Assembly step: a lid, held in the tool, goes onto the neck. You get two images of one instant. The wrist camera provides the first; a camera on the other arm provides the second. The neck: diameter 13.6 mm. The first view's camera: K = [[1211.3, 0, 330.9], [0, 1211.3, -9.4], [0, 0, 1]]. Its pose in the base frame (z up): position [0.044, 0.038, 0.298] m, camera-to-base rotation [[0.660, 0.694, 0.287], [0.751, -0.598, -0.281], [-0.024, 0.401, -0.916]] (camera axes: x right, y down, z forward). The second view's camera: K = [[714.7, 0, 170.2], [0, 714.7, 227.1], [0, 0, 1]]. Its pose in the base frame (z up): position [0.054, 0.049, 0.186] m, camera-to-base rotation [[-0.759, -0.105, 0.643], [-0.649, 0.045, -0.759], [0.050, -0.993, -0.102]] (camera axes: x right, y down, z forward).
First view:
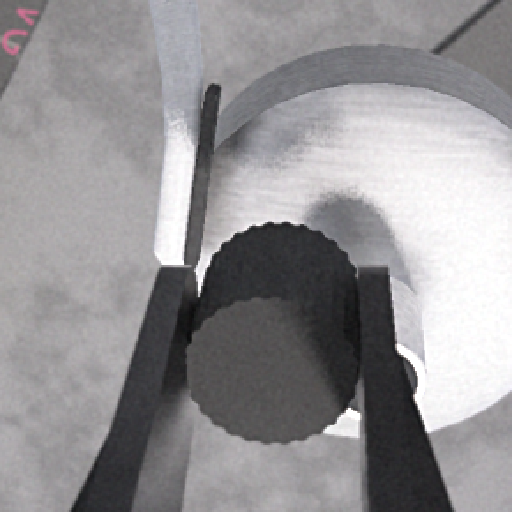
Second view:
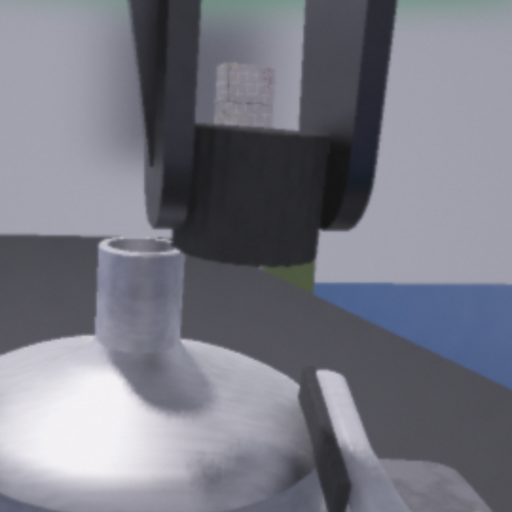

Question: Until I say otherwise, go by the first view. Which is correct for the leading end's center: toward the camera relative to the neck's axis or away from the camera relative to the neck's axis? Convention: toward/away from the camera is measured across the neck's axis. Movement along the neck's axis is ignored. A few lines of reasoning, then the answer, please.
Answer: The first view: leading end at (281, 291), neck at (376, 382)
The second view: leading end at (243, 249), neck at (142, 245)
Let g be the gap along the axis, d the offset away from the first view's camera, and s the offset to the right in the first view
s ≈ -12.7 mm
In the first view it looks -11.2 mm out along the axis: 0.6 g + 0.8 d + 0.05 s = -11.2
In the second view it looks 0.1 mm out along the axis: 0.98 g + 0.21 d - 0.02 s = 0.1
Solving: g = 3.2 mm, d = -15.6 mm
Answer: Toward
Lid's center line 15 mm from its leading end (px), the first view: (272, 364)
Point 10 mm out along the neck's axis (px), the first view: (378, 432)
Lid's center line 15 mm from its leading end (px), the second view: (253, 140)
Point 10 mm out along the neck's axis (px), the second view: (145, 182)
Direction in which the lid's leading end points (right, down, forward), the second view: [-0.07, 0.98, 0.18]
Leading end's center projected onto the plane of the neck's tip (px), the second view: (241, 271)
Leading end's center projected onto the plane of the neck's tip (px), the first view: (283, 277)

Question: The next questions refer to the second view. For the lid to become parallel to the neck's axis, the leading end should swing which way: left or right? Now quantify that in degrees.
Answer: Right, 1°
